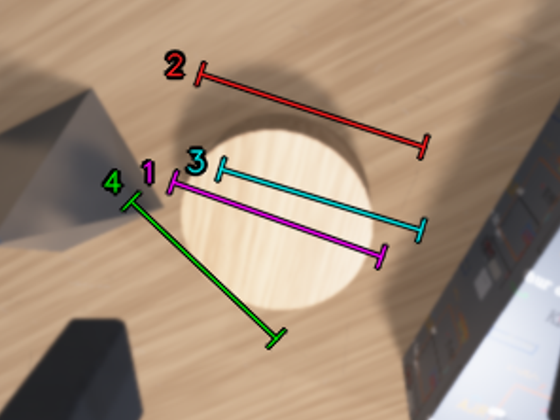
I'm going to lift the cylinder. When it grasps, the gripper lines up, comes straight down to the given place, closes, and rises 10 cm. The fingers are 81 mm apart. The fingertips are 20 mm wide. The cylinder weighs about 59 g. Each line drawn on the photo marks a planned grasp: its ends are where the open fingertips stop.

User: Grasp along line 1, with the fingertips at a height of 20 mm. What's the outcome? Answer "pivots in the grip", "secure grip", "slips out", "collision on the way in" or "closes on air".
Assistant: secure grip
